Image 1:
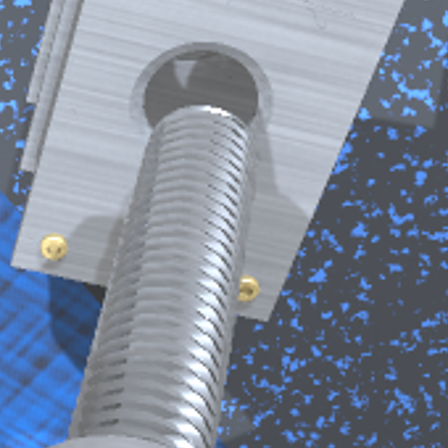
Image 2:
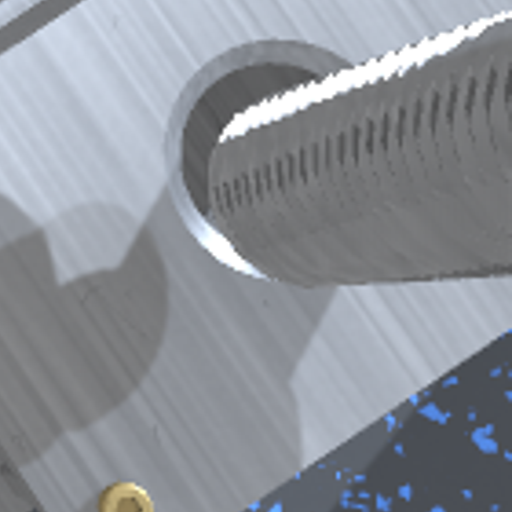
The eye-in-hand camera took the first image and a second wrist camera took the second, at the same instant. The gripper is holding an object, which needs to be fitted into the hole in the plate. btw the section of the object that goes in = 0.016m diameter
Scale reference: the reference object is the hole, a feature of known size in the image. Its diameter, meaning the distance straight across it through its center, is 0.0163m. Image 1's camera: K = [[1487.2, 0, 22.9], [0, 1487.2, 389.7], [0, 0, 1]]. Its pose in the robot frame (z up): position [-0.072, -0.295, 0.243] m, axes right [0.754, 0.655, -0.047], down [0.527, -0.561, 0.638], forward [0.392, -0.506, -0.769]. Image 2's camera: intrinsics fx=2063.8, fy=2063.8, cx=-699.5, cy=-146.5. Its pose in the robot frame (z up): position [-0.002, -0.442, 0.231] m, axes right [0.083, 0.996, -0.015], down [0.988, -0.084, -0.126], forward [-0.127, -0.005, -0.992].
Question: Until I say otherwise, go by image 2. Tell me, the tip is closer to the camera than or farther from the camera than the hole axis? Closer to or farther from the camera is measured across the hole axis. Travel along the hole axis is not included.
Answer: closer
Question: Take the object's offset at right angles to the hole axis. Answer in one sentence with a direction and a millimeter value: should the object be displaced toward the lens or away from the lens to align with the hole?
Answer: It should be displaced 1.8 mm away from the lens.
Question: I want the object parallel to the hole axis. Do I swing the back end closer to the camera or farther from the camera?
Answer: farther
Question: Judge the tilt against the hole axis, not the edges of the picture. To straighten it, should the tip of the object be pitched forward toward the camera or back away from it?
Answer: The tip should be pitched forward toward the camera.
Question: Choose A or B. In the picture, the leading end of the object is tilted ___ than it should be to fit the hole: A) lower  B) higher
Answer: A
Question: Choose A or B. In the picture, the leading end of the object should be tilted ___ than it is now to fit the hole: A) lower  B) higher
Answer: B
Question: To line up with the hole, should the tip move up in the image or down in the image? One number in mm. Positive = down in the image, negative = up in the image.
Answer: -2.2
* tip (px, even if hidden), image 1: [202, 153]
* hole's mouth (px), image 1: [200, 107]
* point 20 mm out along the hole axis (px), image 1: [207, 182]
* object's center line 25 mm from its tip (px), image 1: [181, 255]
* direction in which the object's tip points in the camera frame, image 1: [0.20, -0.63, 0.75]
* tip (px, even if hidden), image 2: [305, 188]
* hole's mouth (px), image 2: [284, 159]
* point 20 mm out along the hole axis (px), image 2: [407, 165]
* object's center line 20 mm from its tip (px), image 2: [400, 169]
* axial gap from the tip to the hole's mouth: 7.6 mm
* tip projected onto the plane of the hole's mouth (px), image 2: [262, 185]
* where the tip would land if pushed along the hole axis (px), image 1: [200, 125]
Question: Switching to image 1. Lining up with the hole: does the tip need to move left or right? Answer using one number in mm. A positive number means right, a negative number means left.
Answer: +0.3
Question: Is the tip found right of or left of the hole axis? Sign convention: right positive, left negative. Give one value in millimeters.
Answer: -0.3
